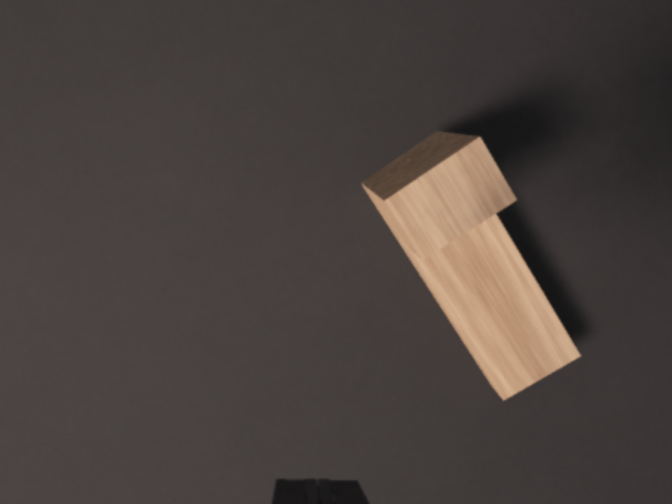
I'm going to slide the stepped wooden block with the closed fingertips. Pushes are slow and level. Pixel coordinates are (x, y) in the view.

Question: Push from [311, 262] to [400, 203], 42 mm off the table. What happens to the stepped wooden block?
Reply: It slides, and turns clockwise by about 15° (seen from above).
